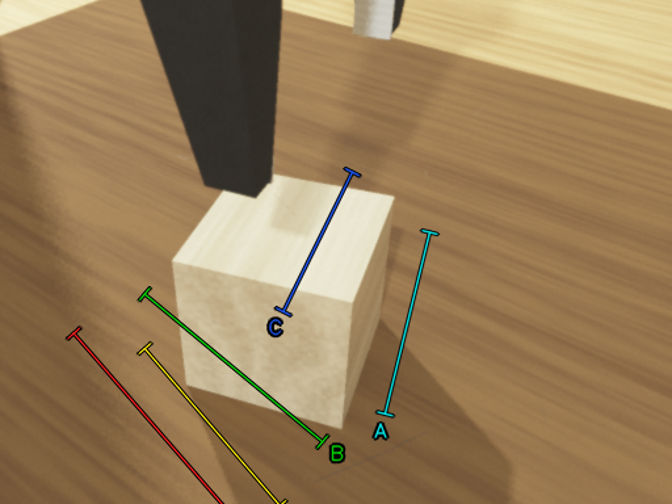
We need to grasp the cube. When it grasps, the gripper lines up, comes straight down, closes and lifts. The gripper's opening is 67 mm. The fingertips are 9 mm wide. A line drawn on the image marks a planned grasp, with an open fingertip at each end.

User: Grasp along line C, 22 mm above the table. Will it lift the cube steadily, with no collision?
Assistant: No.
